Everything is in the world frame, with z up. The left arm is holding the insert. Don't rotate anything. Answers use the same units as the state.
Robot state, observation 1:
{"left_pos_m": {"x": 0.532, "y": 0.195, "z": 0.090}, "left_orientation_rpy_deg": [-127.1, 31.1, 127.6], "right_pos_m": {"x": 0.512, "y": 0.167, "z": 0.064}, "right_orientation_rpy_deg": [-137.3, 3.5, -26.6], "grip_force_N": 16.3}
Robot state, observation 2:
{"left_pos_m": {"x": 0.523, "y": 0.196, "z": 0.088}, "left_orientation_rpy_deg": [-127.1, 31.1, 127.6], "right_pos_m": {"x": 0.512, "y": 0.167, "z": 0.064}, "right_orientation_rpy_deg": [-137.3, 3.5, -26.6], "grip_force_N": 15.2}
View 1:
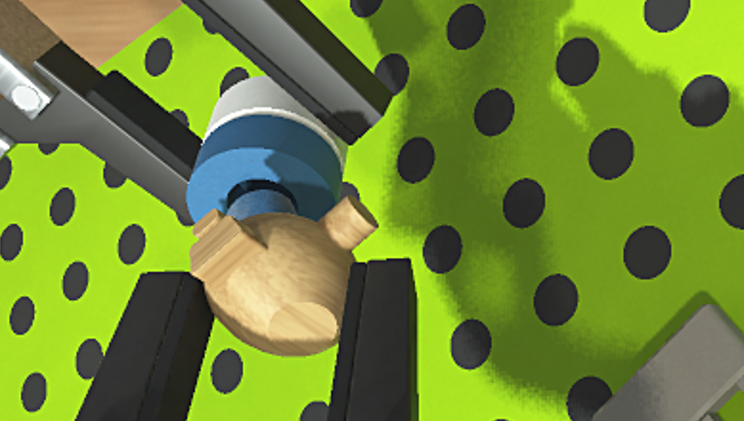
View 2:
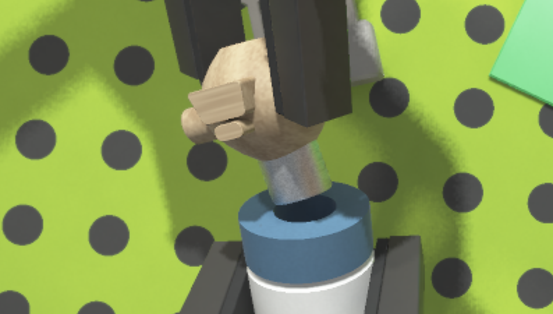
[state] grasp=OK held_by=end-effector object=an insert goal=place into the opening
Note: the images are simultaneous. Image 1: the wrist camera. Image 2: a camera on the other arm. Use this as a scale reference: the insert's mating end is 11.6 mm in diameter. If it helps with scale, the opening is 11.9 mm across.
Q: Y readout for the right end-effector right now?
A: 0.167 m
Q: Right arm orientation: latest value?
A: [-137.3, 3.5, -26.6]
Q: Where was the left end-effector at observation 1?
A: {"x": 0.532, "y": 0.195, "z": 0.090}
